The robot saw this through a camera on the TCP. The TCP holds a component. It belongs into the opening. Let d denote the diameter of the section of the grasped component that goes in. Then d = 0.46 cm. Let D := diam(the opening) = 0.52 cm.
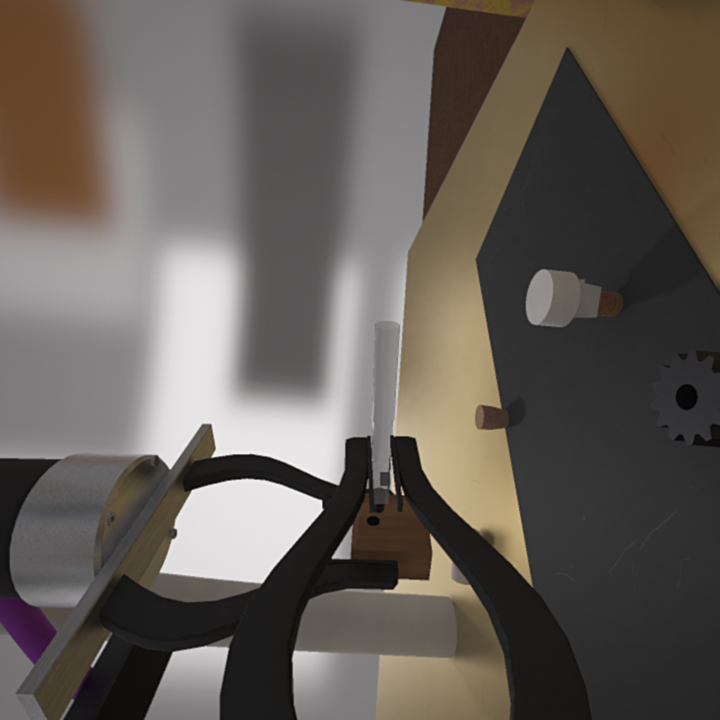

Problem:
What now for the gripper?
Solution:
Move the component 1.9 mm left and 3.1 mm to the far side. Then push it straight in.

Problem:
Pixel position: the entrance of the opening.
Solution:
[373, 520]

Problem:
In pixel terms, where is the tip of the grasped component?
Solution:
[378, 508]

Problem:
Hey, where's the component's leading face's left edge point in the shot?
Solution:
[372, 508]

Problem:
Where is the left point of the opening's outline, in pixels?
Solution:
[366, 520]

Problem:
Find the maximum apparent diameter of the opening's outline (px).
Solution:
13

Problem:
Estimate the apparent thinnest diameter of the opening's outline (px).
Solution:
10

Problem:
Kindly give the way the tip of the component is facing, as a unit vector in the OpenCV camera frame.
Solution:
[-0.02, 0.91, 0.41]

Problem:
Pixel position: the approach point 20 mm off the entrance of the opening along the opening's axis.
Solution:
[375, 481]

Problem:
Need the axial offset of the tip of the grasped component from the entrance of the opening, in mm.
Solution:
9.5

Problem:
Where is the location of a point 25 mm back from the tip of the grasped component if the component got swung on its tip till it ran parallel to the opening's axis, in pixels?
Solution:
[381, 455]

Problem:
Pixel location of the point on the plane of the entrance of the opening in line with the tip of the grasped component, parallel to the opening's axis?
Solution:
[377, 527]

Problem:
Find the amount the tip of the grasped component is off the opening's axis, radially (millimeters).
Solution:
3.6
